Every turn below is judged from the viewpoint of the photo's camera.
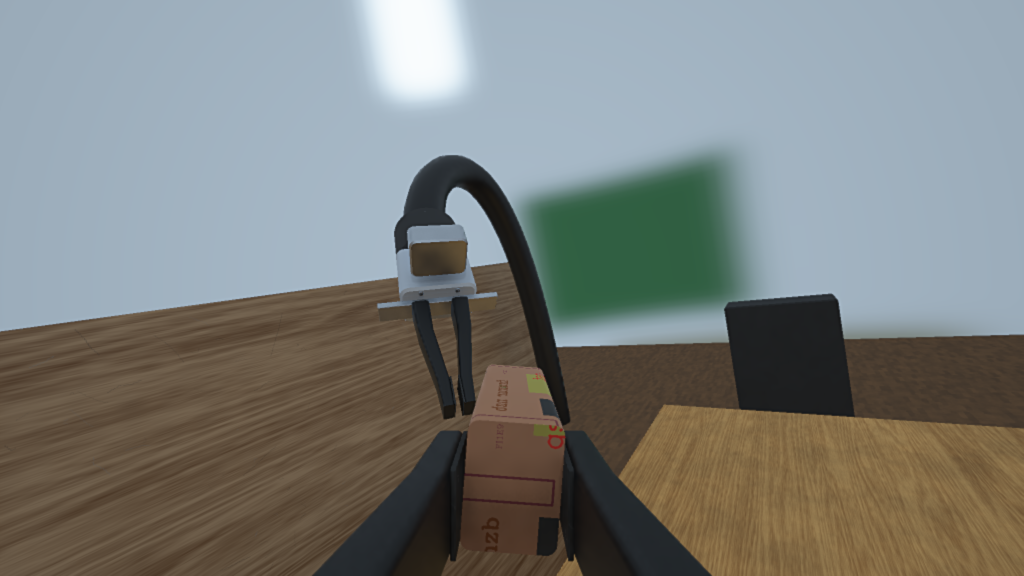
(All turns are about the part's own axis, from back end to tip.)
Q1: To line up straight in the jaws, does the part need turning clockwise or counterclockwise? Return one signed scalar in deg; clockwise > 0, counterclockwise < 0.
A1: -4.1
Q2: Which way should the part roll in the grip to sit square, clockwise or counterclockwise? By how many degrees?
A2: counterclockwise, 4.1 deg
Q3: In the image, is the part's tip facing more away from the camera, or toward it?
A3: away
